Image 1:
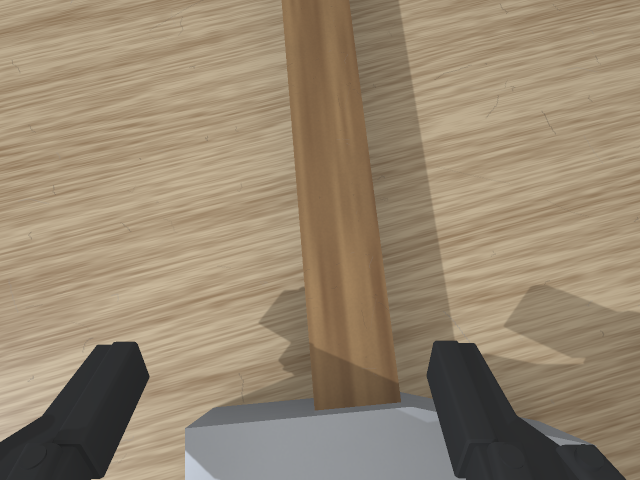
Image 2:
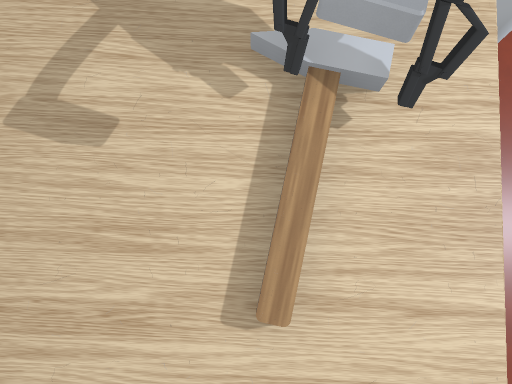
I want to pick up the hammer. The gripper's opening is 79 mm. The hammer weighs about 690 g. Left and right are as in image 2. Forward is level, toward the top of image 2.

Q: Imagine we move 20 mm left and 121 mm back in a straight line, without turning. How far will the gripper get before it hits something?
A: All the way
